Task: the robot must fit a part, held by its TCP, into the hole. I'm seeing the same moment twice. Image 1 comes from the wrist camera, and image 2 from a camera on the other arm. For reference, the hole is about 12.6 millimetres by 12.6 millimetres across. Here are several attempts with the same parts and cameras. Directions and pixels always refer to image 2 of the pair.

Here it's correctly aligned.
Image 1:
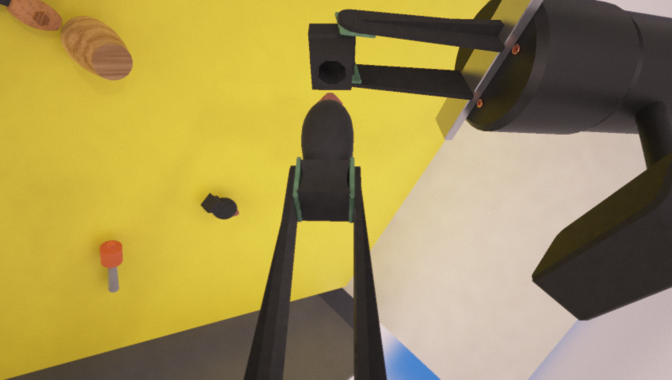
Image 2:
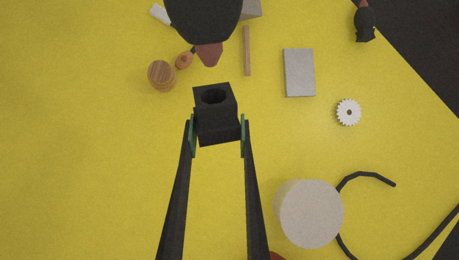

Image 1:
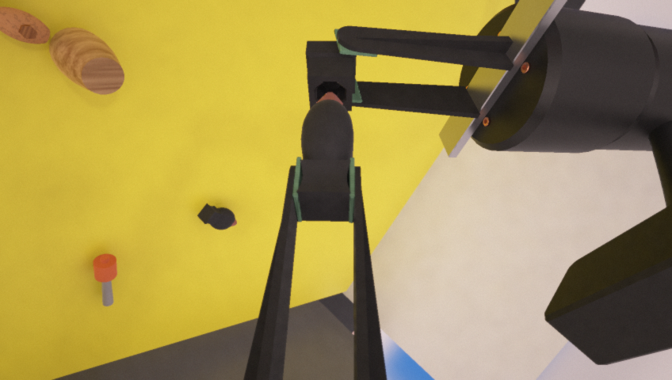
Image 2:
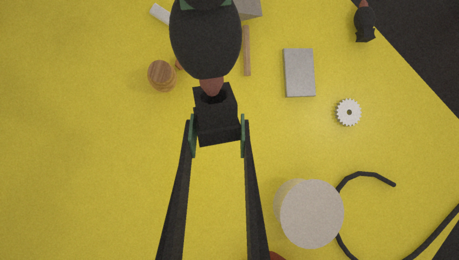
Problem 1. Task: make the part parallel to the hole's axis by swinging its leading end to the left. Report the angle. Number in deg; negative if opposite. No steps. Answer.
0.1
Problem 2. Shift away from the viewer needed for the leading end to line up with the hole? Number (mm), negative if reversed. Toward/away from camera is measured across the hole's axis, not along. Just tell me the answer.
-0.1
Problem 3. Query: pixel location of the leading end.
(212, 93)
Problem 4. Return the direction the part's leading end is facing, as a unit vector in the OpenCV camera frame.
[0.04, 0.72, 0.69]

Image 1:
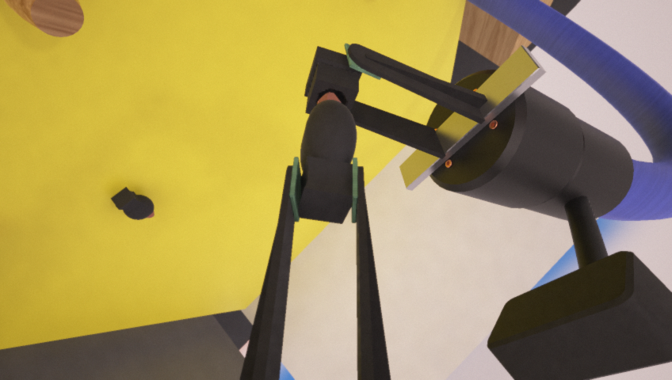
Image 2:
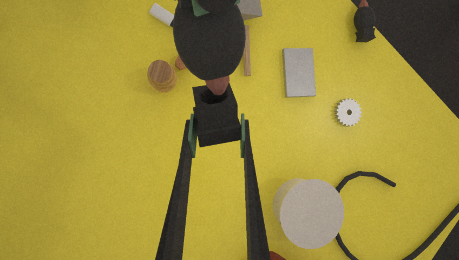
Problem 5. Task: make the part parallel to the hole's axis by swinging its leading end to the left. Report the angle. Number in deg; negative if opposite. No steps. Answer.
3.5
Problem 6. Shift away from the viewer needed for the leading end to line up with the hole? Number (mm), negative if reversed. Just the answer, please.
-1.7
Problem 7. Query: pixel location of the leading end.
(219, 91)
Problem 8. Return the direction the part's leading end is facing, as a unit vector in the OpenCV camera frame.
[0.10, 0.69, 0.72]
